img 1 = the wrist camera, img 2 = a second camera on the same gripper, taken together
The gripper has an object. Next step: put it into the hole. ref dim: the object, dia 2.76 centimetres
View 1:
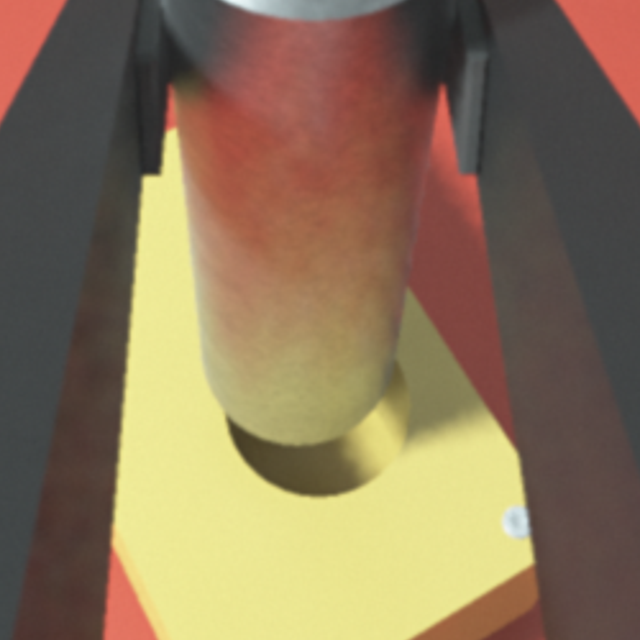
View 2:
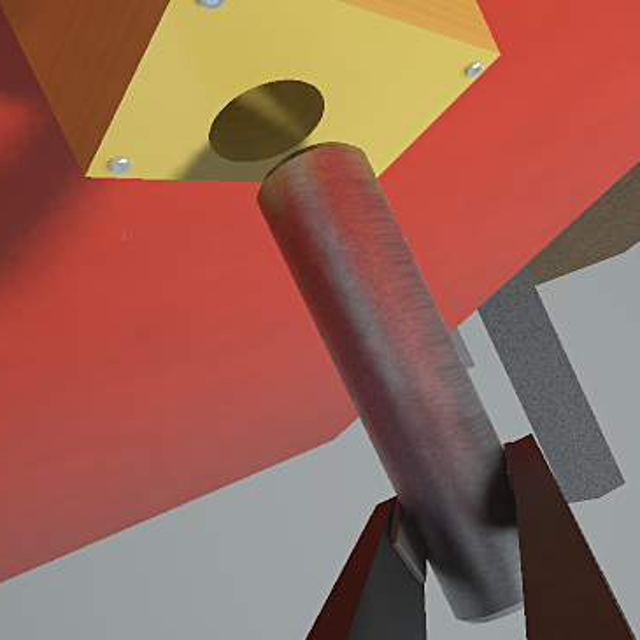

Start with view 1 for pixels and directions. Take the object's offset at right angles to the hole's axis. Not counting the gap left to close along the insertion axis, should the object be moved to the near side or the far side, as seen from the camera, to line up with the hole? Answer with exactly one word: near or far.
near

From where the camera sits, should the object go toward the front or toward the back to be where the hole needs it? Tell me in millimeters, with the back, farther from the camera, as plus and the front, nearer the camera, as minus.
-2.4 mm
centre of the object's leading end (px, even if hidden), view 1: [297, 353]
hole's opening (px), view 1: [317, 403]
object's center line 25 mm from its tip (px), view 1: [299, 282]
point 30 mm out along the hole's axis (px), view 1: [322, 326]
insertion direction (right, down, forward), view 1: [0.00, 0.58, 0.82]
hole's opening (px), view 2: [268, 124]
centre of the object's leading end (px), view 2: [309, 174]
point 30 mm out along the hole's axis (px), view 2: [325, 244]
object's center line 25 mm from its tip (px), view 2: [356, 273]
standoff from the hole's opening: 13.3 mm
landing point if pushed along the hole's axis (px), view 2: [284, 121]
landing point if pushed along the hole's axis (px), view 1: [296, 386]

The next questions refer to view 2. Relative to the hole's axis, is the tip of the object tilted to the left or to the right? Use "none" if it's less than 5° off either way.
none

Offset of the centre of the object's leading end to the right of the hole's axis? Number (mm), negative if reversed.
3.6

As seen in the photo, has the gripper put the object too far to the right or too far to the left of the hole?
It has put it too far to the right.
